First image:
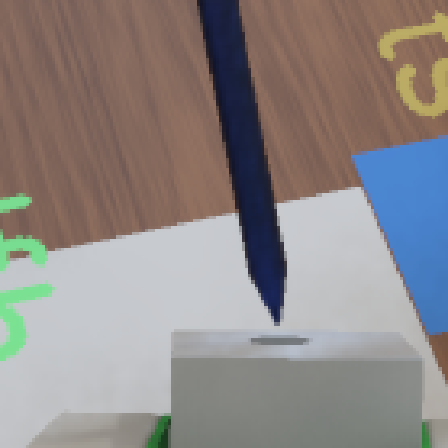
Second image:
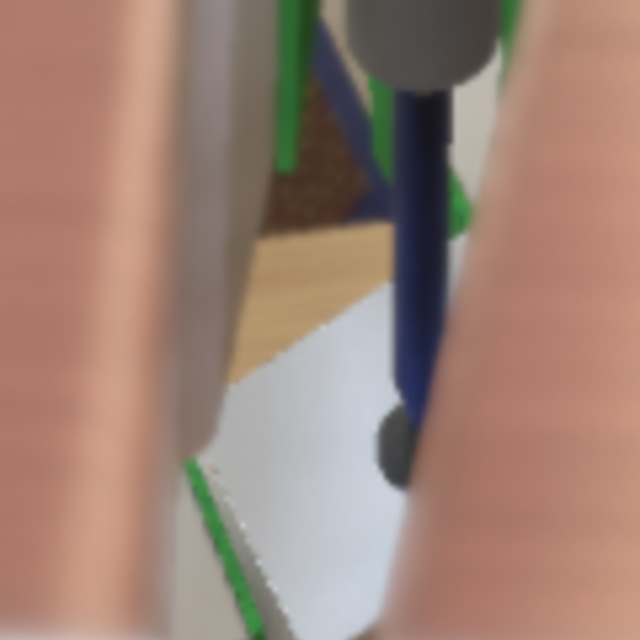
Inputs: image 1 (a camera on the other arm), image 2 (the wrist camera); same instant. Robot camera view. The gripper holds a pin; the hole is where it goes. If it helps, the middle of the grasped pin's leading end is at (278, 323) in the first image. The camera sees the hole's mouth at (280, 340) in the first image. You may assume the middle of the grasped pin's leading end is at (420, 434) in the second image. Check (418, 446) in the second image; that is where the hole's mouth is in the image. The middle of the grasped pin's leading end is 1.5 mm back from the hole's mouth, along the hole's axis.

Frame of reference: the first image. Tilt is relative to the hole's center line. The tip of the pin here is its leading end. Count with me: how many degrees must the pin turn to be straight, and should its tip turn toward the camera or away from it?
18 degrees, toward the camera.

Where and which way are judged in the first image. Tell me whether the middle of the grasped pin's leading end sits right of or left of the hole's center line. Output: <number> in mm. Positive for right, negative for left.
-0.2

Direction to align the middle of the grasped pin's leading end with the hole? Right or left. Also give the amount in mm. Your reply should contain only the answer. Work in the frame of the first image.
Right, 0.2 mm

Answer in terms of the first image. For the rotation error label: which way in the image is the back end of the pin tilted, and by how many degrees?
Left, 10°

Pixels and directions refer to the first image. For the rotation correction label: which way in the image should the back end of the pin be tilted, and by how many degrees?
Right, 10°

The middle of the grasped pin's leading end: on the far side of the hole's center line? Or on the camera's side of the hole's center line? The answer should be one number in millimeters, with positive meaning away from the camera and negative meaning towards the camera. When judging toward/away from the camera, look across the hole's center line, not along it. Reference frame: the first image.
-0.1

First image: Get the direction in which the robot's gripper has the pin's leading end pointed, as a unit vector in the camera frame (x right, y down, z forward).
[0.17, 0.95, 0.27]

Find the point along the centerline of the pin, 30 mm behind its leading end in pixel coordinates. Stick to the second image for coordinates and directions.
(422, 57)

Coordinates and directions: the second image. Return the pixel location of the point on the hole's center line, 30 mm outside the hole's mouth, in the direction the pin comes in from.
(414, 262)

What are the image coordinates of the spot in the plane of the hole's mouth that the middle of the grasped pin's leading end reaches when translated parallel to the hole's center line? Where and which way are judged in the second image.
(420, 442)

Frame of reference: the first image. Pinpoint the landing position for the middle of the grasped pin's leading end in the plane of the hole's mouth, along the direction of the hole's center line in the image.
(277, 341)
